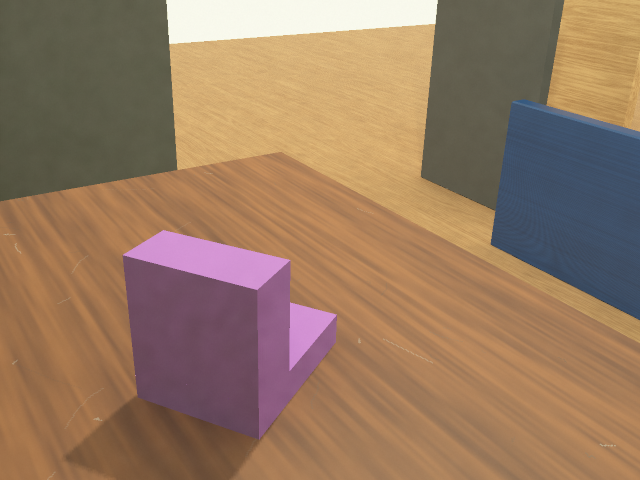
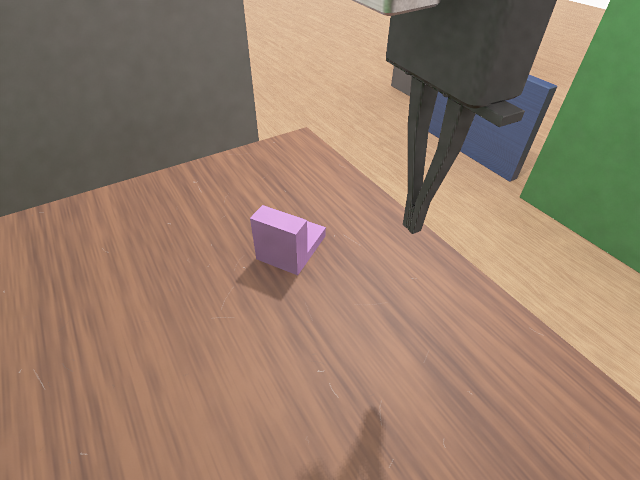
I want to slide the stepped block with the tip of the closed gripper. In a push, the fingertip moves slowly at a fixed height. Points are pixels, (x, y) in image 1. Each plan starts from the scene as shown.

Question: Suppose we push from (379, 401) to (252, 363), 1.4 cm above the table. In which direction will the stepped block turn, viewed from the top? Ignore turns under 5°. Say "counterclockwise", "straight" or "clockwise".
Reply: straight

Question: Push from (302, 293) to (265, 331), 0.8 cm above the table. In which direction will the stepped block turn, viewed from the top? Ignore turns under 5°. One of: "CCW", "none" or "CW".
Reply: none

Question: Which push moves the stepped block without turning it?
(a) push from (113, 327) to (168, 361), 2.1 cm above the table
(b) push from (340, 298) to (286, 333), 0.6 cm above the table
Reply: (b)

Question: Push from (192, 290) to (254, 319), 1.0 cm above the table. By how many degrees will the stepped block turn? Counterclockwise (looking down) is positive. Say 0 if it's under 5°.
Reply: -29

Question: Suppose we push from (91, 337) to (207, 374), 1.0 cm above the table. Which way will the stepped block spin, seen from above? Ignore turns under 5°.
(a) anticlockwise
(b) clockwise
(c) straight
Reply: a

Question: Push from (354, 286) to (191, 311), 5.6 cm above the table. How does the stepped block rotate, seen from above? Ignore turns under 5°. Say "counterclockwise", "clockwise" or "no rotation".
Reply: clockwise
